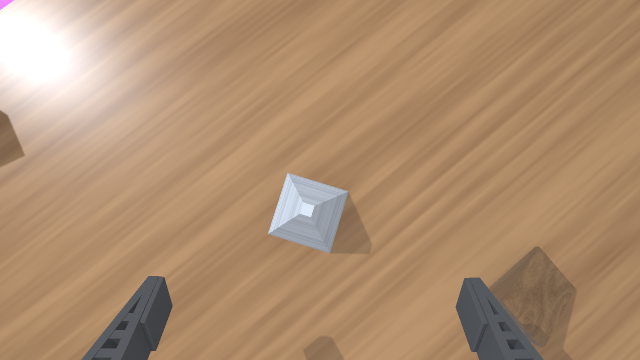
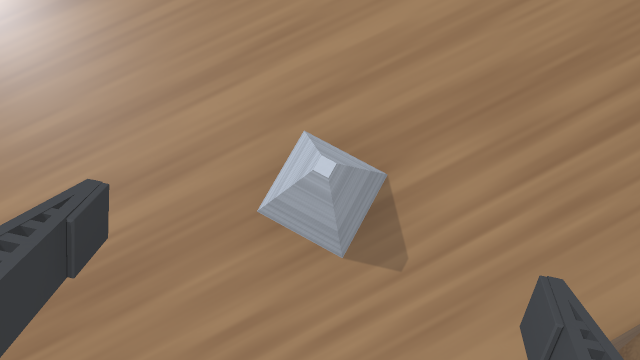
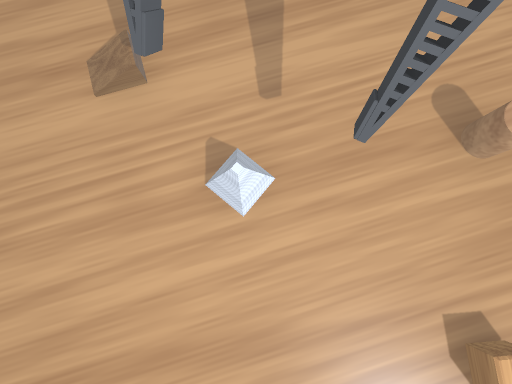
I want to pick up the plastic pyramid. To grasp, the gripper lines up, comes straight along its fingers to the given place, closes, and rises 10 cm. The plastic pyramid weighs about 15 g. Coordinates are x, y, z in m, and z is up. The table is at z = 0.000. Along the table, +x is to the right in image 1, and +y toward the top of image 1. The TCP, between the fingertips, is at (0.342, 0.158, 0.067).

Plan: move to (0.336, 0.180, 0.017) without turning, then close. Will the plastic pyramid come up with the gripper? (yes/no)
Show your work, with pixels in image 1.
Open fingertips: (195, 227) and (407, 228)
Their height above the table: 0.017 m
Way in: clear.
The fingers overlap it by 0.008 m from their tips.
They meet a corner or a slope.
That's too steep for friction to hold.
Answer: no

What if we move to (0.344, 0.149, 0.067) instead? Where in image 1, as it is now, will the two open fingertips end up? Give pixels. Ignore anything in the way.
(171, 316) and (463, 317)

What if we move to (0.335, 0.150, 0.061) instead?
(152, 309) and (434, 310)
